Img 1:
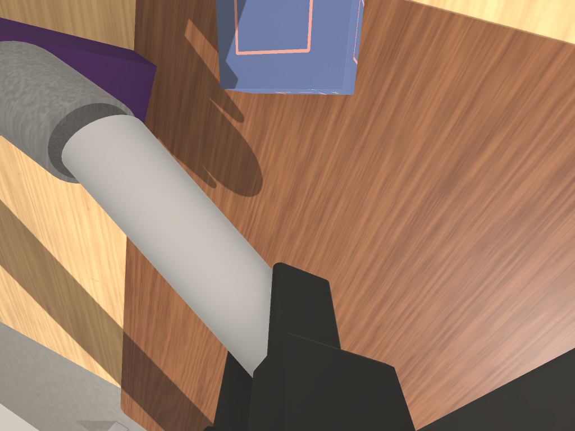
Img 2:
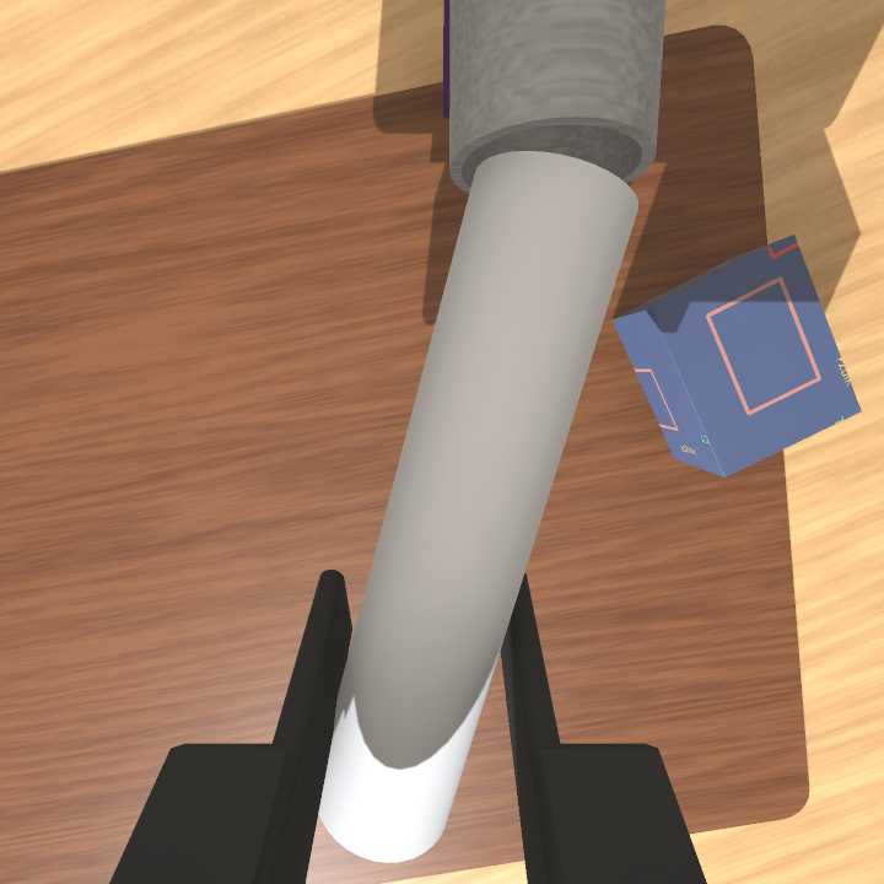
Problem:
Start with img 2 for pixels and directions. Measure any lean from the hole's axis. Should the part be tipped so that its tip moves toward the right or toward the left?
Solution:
Its tip should move toward the left.
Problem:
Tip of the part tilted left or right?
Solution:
Right
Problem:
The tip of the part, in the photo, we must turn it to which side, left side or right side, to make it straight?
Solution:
left
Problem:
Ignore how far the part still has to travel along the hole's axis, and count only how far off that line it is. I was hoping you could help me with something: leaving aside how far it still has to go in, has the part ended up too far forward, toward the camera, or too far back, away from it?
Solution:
back
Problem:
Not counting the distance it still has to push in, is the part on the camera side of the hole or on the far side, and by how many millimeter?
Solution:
On the far side, 1 mm.
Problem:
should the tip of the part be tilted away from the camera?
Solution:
no
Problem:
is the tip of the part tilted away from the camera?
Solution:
yes
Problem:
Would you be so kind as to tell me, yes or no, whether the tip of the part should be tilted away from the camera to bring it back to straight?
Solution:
No
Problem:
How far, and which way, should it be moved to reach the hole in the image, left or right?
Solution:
1 mm left
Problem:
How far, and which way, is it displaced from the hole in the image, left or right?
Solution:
1 mm right
